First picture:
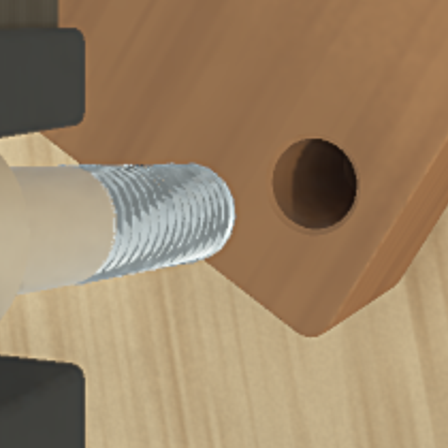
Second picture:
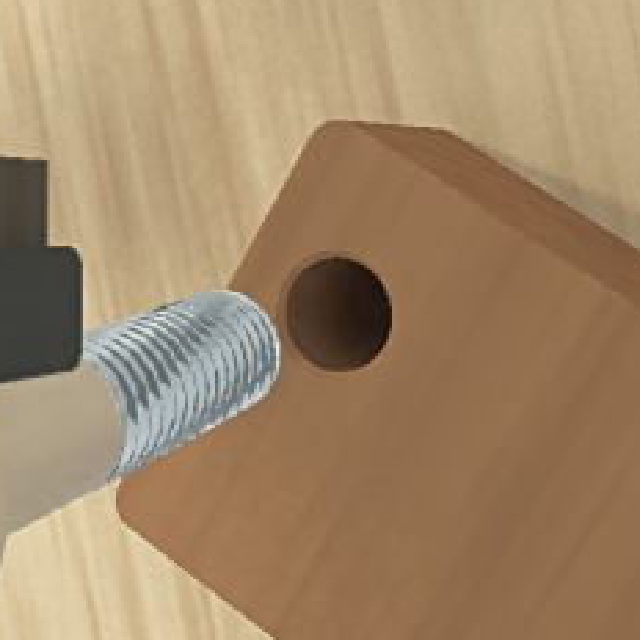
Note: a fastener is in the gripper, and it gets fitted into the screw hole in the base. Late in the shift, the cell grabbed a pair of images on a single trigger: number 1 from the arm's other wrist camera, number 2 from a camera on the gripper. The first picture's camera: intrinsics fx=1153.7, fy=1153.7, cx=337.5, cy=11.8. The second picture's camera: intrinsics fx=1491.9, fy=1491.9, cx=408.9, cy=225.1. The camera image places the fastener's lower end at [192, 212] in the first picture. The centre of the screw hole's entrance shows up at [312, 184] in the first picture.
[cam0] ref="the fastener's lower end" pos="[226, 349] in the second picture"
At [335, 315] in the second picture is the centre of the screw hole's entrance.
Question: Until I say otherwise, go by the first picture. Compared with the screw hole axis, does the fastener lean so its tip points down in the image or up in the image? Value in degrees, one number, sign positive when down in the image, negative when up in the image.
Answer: 5
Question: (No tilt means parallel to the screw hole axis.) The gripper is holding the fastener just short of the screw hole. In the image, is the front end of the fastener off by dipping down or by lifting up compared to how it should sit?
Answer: down
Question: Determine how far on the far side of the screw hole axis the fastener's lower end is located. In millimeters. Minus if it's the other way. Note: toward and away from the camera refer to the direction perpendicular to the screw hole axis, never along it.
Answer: 2
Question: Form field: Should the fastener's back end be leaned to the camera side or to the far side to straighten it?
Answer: The back end should be leaned 2° to the far side.
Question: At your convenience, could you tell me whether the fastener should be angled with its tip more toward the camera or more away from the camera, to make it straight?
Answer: Toward
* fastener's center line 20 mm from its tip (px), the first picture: [89, 222]
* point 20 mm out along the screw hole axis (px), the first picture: [247, 203]
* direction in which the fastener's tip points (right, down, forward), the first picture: [0.32, 0.12, 0.94]
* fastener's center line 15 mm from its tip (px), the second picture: [128, 392]
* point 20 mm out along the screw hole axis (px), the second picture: [245, 337]
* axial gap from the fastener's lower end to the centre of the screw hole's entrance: 28 mm
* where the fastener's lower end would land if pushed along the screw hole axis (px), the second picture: [358, 315]
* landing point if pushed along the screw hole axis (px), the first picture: [294, 183]
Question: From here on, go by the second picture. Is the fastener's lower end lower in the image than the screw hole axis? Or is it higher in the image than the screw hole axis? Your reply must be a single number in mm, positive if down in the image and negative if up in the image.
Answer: 1
